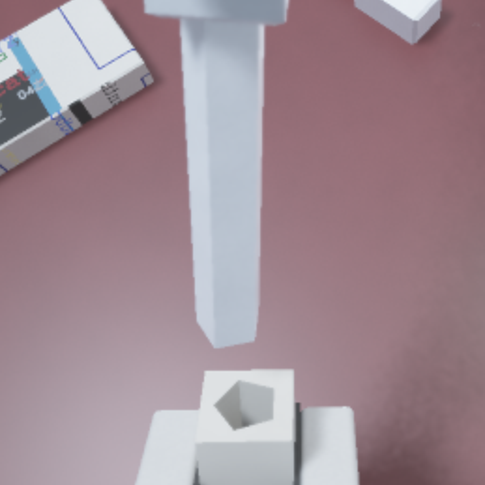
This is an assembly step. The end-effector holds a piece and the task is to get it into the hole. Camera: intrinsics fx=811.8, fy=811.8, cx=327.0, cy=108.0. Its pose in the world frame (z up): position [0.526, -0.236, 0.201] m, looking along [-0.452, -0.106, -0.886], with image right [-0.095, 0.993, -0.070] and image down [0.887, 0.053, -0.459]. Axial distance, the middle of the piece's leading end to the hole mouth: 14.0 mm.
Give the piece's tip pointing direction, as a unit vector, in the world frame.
[0.43, -0.09, -0.90]
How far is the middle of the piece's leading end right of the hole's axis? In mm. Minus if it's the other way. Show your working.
Tip at (229, 324), hole at (246, 404)
Gap along the axis ≈ 14.0 mm
Pushed straight in, it lands at (235, 396)
Its miss has a component of 10.2 px left
Scale that way ≈ 6.92 px/mm
Offset = 10.2 / 6.92 = 1.5 mm
Answer: -1.5
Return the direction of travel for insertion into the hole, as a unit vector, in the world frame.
[0.56, 0.00, -0.83]
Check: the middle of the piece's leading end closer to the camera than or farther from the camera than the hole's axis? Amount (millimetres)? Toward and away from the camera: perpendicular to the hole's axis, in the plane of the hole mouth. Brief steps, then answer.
Tip at (229, 324), hole at (246, 404)
Gap along the axis ≈ 14.0 mm
Pushed straight in, it lands at (235, 396)
Its miss has a component of 9.3 px farther from the camera
Scale that way ≈ 5.38 px/mm
Offset = 9.3 / 5.38 = 1.7 mm
Answer: 1.7 mm farther
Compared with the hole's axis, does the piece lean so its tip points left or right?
Left
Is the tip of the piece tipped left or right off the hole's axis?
Left
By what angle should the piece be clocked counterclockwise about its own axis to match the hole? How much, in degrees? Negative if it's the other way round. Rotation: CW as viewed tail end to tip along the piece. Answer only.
3
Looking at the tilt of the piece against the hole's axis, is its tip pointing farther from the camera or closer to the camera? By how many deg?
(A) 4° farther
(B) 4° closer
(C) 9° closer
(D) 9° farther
D
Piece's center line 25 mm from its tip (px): (227, 192)
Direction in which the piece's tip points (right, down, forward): [-0.06, 0.79, 0.61]
